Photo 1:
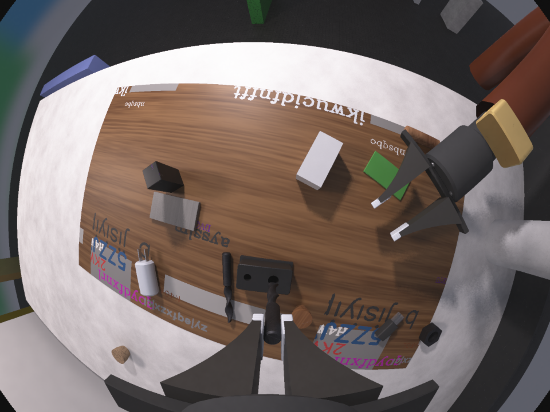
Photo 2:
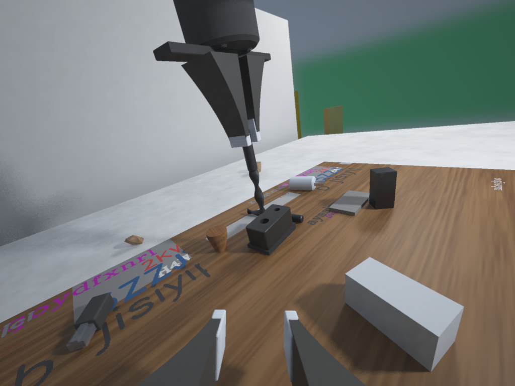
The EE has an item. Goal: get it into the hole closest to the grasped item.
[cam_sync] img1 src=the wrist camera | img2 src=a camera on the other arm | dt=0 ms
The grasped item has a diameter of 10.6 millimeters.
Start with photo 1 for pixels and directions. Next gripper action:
It's lined up and straight, so push it straight in.
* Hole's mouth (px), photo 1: x=273, y=280
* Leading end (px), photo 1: x=273, y=284
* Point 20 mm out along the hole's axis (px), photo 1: x=273, y=287
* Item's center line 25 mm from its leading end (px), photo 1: x=273, y=294
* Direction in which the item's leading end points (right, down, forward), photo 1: [0.00, 0.02, 1.00]
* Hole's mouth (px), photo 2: x=264, y=221
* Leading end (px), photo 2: x=262, y=211
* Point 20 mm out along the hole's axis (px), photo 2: x=260, y=206
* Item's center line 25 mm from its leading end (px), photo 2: x=258, y=192
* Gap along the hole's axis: 12.4 mm
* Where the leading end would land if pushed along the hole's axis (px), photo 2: x=264, y=220
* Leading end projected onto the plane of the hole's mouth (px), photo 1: x=273, y=280
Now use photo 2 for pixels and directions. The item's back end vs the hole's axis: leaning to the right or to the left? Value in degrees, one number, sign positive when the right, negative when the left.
0.0
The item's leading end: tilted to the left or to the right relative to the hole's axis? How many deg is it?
0.0 degrees
